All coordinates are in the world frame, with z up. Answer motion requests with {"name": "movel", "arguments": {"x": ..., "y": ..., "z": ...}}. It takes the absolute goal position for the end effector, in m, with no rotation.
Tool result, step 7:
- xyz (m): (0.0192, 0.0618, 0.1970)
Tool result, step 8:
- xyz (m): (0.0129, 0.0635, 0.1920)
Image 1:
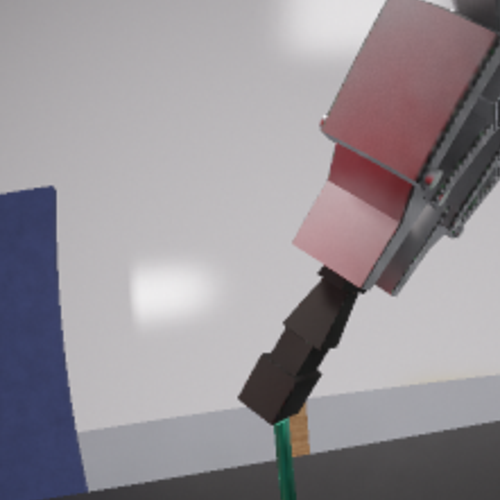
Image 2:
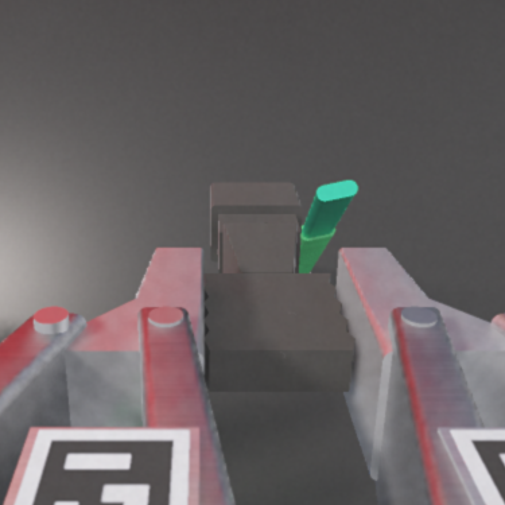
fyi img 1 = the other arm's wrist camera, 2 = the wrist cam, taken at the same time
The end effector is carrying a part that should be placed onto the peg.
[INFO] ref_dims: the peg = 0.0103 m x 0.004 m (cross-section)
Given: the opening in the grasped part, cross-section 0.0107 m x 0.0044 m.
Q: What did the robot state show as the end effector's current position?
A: (0.0129, 0.0635, 0.1920)
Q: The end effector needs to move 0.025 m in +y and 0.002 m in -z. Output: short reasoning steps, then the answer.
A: Now at (0.0129, 0.0635, 0.1920)
Move by (0.0000, 0.0250, -0.0020)
x: 0.0129 + 0.0000 = 0.0129
y: 0.0635 + 0.0250 = 0.0885
z: 0.1920 - 0.0020 = 0.1900
=> {"name": "movel", "arguments": {"x": 0.0129, "y": 0.0885, "z": 0.1900}}
